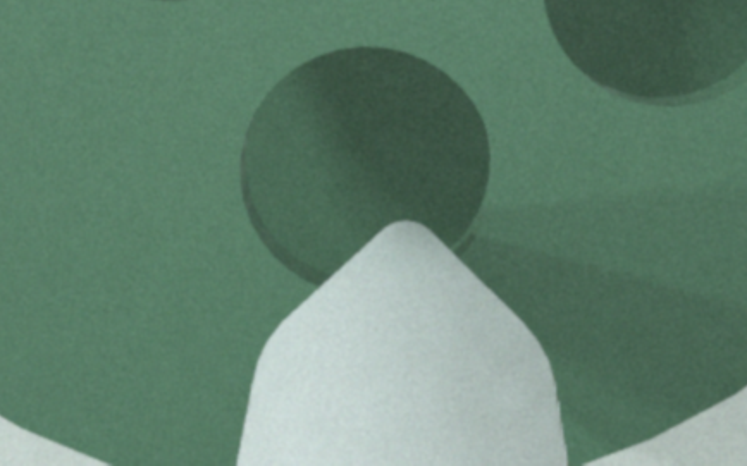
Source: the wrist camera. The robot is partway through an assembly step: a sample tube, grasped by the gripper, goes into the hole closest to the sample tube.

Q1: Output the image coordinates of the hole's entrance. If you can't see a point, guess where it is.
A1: [367, 172]
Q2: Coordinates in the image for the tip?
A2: [406, 248]
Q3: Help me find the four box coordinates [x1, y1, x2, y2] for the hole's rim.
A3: [240, 47, 493, 295]
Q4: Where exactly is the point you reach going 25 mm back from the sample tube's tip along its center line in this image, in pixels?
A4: [403, 418]
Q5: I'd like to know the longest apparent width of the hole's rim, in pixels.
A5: 254 px
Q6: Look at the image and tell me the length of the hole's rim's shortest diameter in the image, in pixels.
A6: 248 px
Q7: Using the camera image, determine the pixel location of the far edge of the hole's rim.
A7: [369, 296]
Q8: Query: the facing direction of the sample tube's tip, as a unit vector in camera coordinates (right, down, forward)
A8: [0.03, -0.33, 0.94]
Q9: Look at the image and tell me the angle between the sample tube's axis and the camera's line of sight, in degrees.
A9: 34 deg
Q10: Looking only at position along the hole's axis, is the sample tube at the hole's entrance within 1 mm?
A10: yes
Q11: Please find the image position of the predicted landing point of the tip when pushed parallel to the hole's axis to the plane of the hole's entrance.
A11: [406, 245]
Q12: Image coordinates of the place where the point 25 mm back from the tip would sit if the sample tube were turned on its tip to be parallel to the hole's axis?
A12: [412, 348]
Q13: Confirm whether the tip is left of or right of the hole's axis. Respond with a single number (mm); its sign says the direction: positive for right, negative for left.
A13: +4
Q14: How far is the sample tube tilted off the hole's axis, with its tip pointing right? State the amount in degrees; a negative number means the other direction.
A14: +2
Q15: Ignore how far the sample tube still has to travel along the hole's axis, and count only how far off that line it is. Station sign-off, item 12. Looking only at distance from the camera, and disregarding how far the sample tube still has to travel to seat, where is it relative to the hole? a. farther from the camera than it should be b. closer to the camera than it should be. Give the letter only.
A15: a
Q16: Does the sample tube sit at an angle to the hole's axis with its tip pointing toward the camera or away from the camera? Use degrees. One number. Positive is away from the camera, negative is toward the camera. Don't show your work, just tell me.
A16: -15
